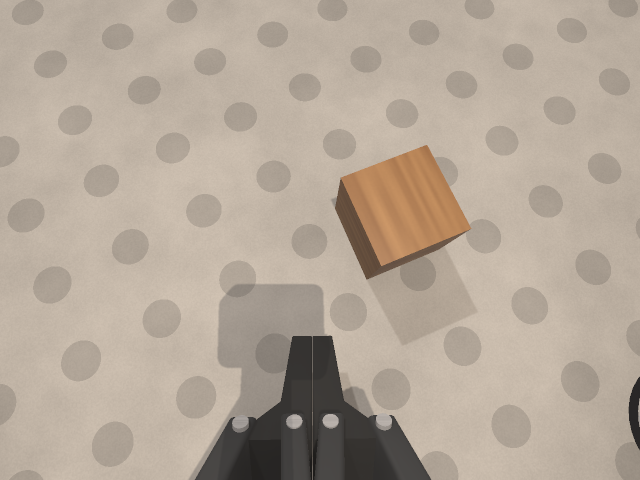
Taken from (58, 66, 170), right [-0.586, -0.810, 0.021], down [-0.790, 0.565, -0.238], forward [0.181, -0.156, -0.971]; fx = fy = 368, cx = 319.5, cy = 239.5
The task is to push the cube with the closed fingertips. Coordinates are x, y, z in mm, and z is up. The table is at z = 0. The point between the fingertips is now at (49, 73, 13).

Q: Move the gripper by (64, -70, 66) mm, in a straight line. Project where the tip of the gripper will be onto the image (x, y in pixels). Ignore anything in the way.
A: (379, 45)

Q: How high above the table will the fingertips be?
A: 79 mm

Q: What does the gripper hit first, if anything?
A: Nothing
